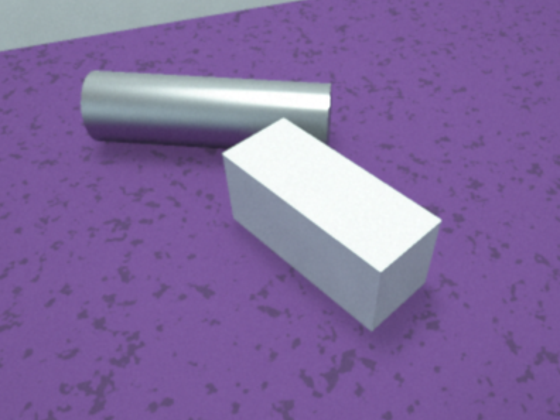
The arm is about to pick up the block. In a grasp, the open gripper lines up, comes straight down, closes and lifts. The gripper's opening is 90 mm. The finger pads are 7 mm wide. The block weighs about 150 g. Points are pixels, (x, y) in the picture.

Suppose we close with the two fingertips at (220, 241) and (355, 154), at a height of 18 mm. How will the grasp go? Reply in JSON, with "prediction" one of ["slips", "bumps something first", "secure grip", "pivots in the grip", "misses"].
{"prediction": "secure grip"}
